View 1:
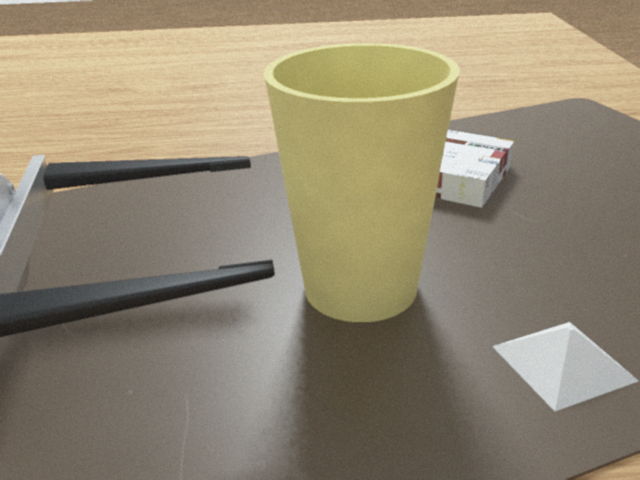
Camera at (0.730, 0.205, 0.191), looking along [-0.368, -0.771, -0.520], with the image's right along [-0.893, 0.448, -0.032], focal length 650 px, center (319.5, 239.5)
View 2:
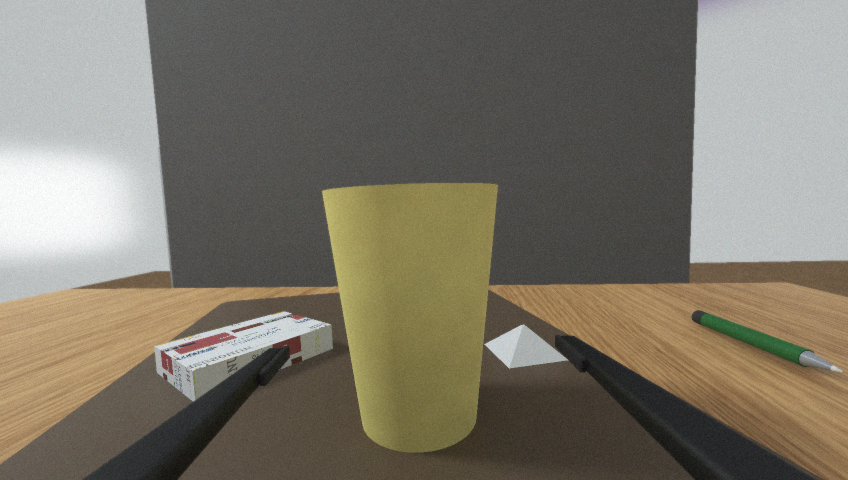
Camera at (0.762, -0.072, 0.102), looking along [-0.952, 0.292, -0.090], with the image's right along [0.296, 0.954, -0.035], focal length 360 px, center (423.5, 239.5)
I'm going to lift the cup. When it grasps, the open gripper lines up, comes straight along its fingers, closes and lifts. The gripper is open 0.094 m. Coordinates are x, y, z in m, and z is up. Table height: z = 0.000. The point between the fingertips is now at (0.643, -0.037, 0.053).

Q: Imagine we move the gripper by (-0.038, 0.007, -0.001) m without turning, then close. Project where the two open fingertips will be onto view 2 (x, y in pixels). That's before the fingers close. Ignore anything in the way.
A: (310, 320) and (514, 312)

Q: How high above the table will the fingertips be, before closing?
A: 0.052 m

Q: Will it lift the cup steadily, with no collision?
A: Yes

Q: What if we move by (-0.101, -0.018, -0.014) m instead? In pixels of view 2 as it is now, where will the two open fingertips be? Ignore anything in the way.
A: (270, 317) and (424, 311)

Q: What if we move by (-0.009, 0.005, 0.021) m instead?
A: (301, 285) and (549, 275)

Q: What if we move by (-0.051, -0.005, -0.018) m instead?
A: (287, 350) and (479, 342)

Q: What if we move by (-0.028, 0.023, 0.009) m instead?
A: (346, 300) and (558, 291)

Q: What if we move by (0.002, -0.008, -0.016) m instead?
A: (267, 402) and (539, 390)

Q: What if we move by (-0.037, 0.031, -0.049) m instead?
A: (369, 411) and (560, 403)

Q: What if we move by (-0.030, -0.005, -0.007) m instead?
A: (283, 342) and (501, 333)
